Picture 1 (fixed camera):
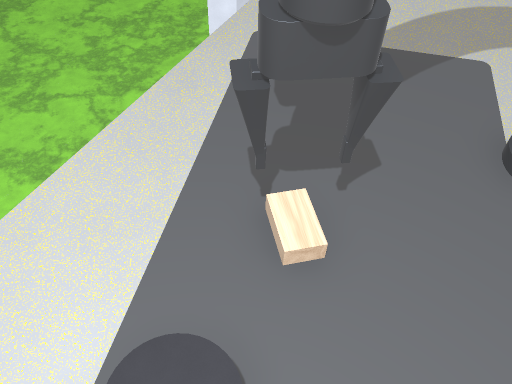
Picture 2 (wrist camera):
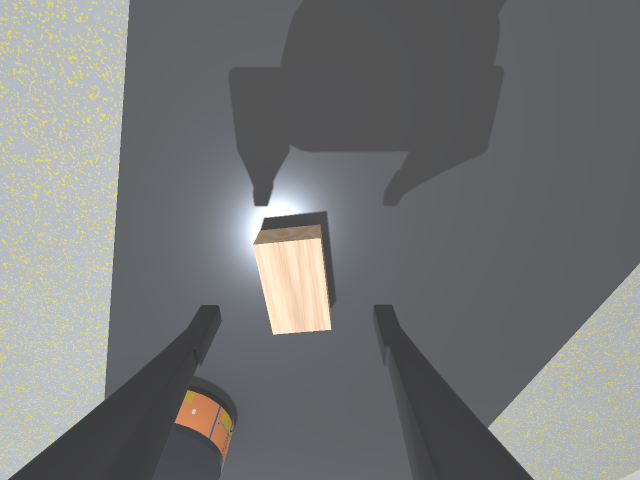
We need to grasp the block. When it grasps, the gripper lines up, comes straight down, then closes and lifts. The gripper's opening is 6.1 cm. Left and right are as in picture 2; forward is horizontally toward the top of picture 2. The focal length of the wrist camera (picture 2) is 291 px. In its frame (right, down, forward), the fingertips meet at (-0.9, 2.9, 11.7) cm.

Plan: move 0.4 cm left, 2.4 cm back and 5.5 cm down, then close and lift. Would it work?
Yes.

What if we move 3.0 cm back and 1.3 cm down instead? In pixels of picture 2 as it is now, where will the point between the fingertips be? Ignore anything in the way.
(300, 346)

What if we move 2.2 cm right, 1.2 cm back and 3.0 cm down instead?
(345, 293)

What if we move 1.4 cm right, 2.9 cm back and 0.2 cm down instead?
(331, 363)

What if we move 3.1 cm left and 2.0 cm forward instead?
(211, 270)

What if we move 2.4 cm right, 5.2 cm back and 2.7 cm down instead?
(346, 356)

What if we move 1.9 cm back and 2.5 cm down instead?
(301, 310)

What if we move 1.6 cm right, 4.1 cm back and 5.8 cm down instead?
(330, 306)
